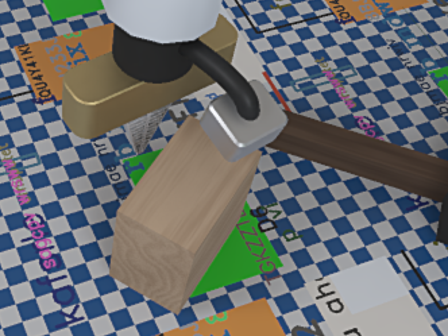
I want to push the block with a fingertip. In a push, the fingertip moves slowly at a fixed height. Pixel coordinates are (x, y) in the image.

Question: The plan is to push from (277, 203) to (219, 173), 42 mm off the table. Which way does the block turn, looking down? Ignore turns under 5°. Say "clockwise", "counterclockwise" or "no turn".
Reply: counterclockwise
